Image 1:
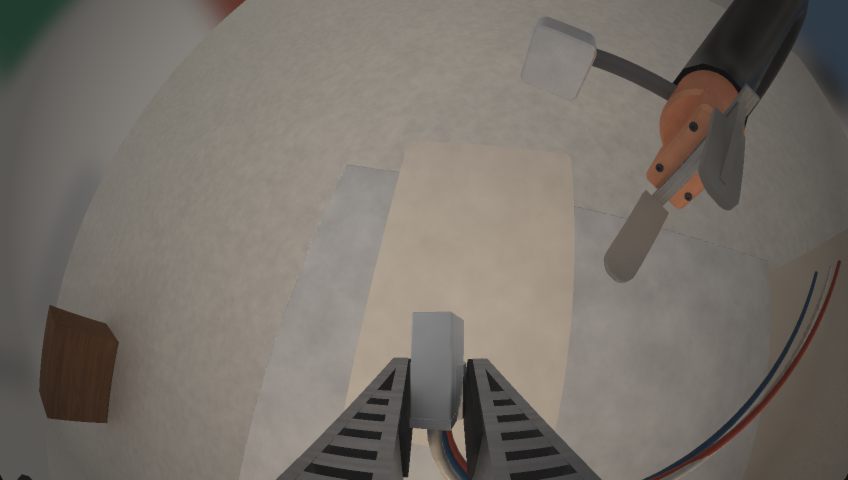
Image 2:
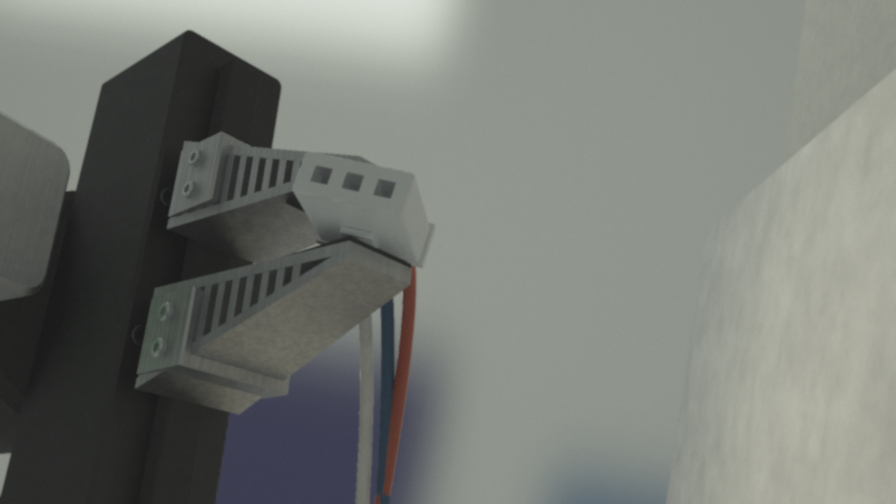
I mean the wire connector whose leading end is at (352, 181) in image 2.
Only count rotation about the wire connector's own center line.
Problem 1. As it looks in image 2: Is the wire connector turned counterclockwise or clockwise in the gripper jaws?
Clockwise
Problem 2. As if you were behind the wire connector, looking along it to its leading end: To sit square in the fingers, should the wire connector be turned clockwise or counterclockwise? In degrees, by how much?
12° clockwise
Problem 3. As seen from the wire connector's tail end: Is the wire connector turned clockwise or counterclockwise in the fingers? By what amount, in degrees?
12° counterclockwise
